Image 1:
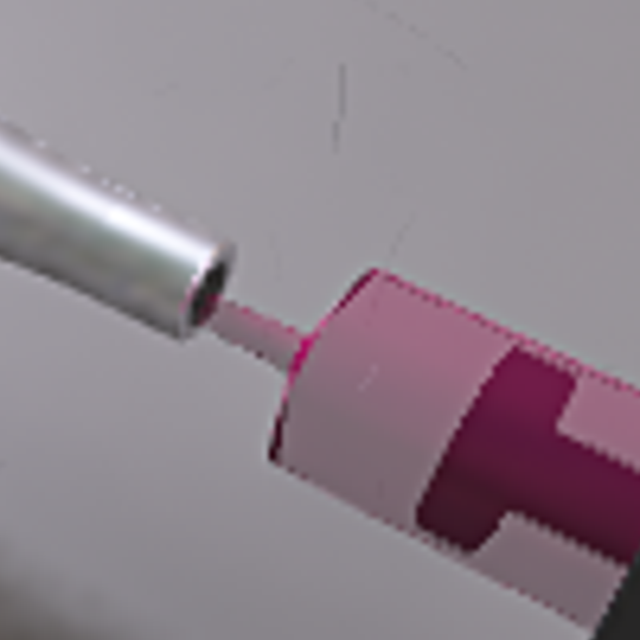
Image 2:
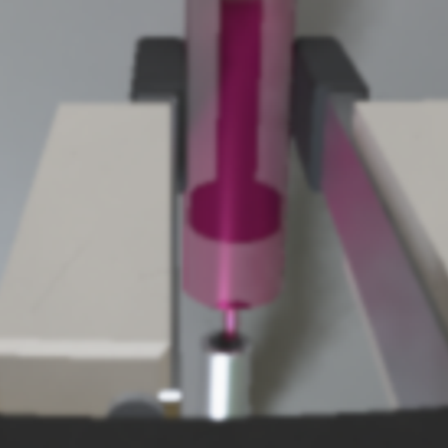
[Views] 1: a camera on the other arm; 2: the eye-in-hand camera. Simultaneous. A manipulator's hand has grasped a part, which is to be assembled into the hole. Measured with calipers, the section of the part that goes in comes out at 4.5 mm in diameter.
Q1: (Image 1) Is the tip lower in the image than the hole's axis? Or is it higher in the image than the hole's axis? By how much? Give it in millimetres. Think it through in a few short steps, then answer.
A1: Tip at [207, 309], hole at [208, 292]
Gap along the axis ≈ 0.7 mm
Pushed straight in, it lands at [201, 306]
Its miss has a component of 15.6 px toward the bottom of the picture
Scale that way ≈ 9.8 px/mm
Offset = 15.6 / 9.8 = 1.6 mm
Answer: Lower, 1.6 mm
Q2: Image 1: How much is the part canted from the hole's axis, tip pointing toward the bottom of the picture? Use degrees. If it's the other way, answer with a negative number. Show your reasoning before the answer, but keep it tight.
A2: Tip at [207, 309]
30 mm back along its center line: [474, 441]
If it were straight, that would be at [475, 440]
The difference has a component of 1.4 px toward the bottom of the picture
At about 10.46 px/mm, that's 1.4 / 10.46 = 0.1 mm
Its rear end leans asin(0.1 / 30) = 0° that way
Answer: 0
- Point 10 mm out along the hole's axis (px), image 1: [294, 334]
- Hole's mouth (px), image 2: [225, 341]
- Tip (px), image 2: [230, 336]
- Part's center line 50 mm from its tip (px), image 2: [237, 131]
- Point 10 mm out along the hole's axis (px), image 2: [226, 304]
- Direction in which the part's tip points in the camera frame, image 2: [0.00, 0.97, 0.24]
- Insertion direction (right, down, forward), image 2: [0.00, 0.97, 0.24]
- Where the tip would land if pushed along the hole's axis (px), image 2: [230, 339]
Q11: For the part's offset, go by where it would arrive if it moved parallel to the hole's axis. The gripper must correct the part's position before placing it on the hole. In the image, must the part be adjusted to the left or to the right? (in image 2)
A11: To the left
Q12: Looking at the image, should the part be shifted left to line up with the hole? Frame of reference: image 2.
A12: Yes
